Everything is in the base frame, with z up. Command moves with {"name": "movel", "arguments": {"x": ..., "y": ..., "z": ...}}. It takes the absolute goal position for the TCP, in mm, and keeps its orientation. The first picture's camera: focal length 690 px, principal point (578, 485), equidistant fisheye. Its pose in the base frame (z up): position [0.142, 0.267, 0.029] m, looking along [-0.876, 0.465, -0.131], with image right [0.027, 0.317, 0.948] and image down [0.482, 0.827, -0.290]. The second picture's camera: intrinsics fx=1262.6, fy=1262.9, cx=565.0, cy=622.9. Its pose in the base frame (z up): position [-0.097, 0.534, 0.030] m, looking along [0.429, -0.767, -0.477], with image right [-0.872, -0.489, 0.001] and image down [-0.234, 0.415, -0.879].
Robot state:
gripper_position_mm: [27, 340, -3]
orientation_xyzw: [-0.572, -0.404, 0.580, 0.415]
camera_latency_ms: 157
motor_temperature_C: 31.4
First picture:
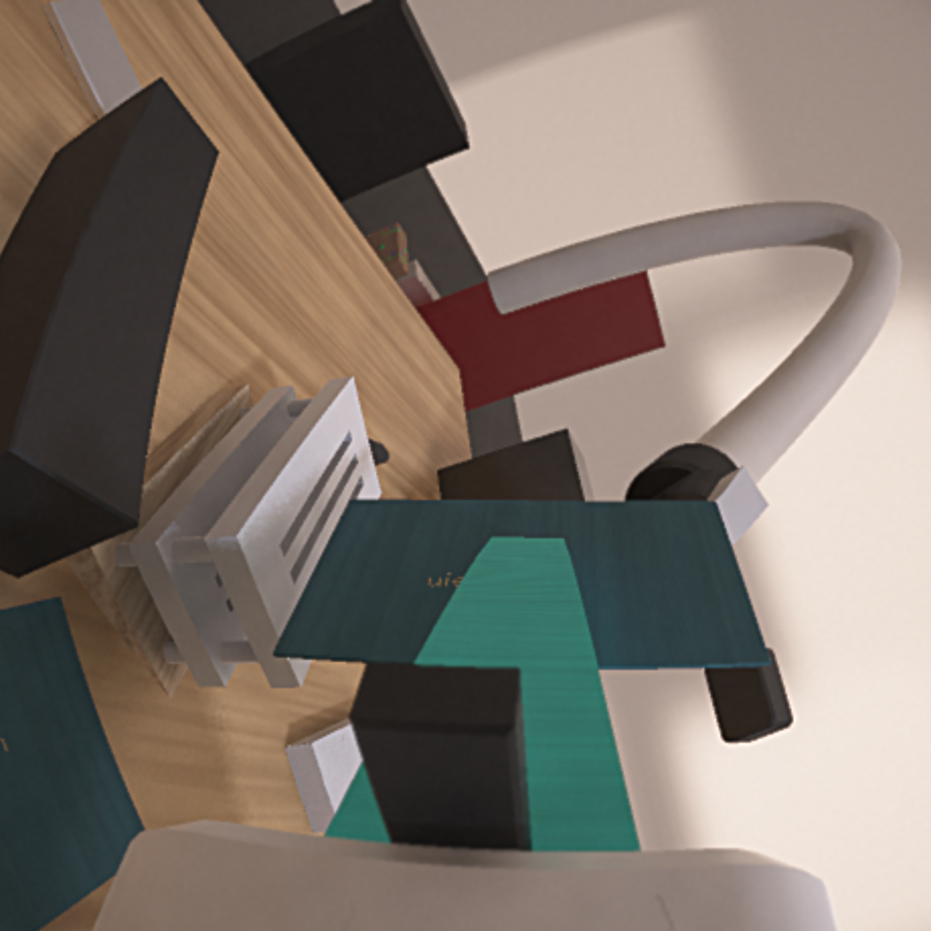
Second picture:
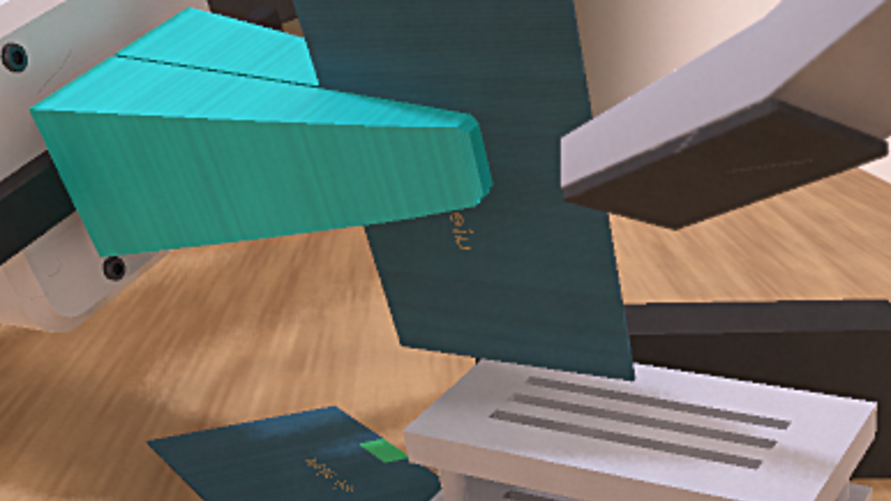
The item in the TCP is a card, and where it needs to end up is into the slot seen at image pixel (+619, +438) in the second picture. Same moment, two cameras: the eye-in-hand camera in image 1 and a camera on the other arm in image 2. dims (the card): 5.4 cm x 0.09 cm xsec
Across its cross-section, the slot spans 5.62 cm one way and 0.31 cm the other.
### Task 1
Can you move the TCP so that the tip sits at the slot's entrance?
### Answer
{"name": "movel", "arguments": {"x": -1, "y": 348, "z": -11}}
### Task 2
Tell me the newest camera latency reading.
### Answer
157 ms
